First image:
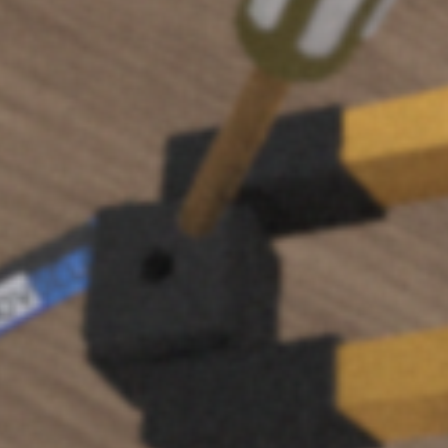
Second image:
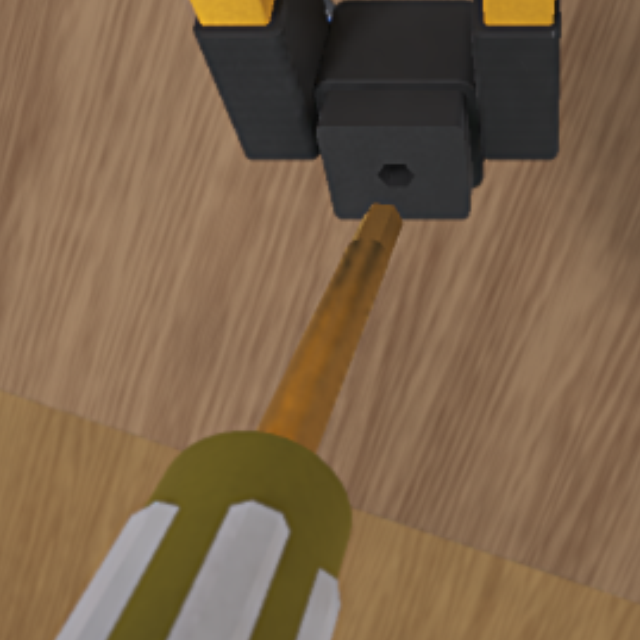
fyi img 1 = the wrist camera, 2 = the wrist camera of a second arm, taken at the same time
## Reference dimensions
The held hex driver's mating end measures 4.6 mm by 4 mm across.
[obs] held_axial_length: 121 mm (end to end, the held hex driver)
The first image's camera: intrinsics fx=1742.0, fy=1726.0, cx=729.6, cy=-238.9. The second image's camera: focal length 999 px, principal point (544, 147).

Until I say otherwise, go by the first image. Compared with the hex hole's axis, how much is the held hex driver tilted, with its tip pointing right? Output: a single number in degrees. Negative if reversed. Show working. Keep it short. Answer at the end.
Tip at (196, 221)
50 mm back along its center line: (301, 20)
If it were straight, that would be at (61, 27)
The difference has a component of 219.9 px right
At about 10.09 px/mm, that's 219.9 / 10.09 = 21.8 mm
Its tail end leans asin(21.8 / 50) = 26° that way, so its tip points left
So: -26

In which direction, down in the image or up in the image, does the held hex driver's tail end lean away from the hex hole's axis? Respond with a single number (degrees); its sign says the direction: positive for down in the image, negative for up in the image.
-4
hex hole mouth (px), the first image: (156, 266)
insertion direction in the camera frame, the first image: [0.02, 0.59, 0.80]
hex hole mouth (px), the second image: (396, 175)
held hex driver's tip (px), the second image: (383, 220)
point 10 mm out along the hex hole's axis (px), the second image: (387, 235)
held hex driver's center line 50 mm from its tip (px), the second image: (248, 527)
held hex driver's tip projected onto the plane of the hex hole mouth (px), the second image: (398, 123)
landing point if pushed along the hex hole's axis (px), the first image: (229, 267)

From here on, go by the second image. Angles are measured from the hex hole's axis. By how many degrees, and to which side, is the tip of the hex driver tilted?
6° to the right

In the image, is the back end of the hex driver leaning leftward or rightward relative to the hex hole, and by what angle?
Leftward, 6°
